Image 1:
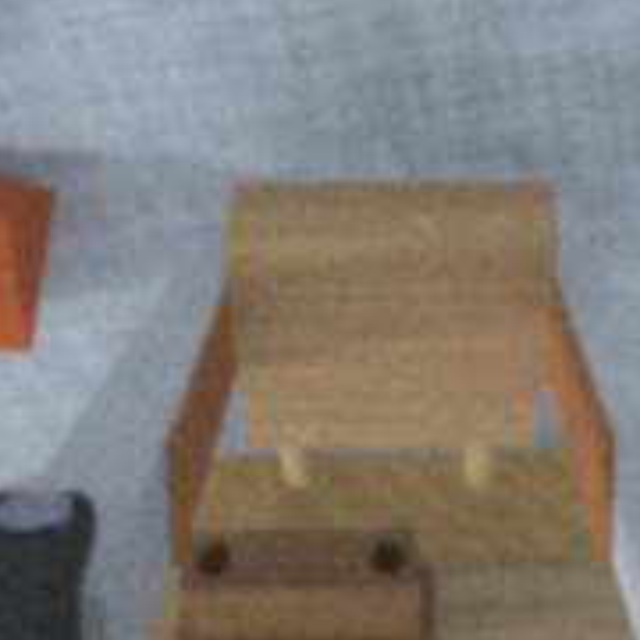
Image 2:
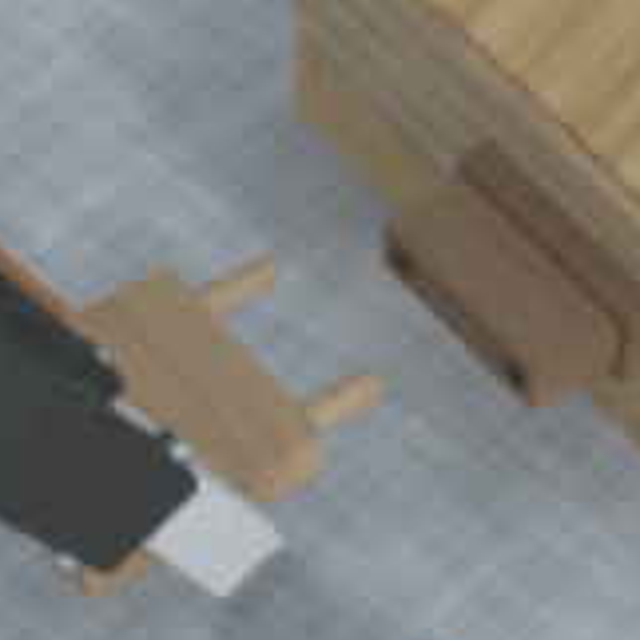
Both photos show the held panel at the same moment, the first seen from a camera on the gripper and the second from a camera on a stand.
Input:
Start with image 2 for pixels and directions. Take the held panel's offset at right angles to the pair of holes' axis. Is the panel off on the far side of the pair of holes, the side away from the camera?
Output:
Yes
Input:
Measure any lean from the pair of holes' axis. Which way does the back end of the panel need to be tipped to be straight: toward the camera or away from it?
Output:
The back end needs to be tipped toward the camera.
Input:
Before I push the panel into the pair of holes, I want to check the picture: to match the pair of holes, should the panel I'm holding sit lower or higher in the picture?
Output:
lower
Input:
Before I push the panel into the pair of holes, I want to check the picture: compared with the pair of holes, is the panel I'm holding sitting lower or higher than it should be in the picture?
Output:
higher
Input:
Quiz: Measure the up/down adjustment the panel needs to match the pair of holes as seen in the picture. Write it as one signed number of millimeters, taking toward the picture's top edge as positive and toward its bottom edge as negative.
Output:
-7.1 mm
